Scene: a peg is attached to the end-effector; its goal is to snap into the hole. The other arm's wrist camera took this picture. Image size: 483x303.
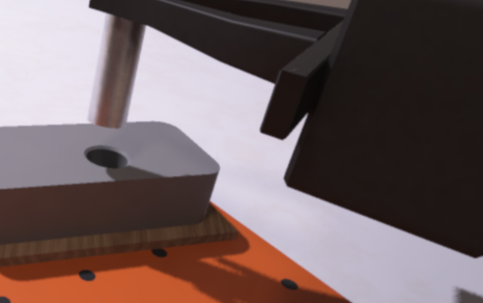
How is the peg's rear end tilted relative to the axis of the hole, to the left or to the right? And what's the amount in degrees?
0°
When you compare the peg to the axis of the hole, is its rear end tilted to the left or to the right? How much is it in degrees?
0°
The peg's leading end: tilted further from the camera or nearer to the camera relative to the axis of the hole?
Nearer
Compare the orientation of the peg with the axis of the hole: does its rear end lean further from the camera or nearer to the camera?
Further
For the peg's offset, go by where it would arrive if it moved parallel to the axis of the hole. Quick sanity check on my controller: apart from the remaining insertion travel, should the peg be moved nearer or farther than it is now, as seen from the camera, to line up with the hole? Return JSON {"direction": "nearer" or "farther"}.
{"direction": "farther"}
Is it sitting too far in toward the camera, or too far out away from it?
Too far in toward the camera
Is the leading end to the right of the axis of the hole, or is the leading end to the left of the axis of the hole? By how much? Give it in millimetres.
Left, 3.1 mm
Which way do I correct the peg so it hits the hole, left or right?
right
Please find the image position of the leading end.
[106, 122]
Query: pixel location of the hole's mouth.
[107, 156]
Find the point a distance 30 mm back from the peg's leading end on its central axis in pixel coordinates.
[120, 45]
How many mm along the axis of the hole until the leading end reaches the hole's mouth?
18.3 mm
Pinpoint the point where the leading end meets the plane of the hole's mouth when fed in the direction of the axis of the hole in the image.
[98, 162]
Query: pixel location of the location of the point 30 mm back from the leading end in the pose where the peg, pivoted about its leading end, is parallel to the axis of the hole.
[120, 48]
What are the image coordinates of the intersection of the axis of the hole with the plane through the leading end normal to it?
[115, 116]
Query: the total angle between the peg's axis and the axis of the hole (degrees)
9°
